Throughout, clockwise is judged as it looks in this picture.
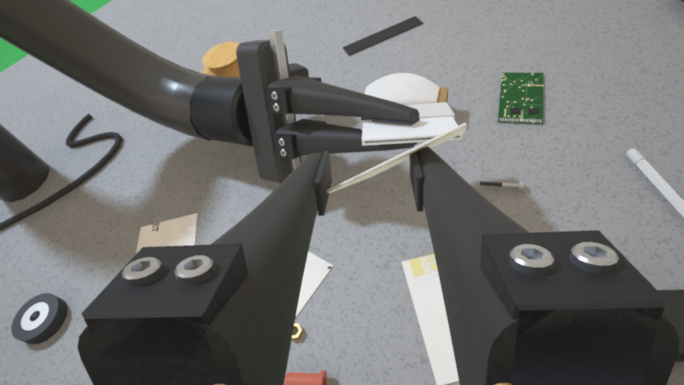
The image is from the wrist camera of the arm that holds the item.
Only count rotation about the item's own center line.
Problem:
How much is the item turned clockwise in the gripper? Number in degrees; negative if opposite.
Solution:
-23
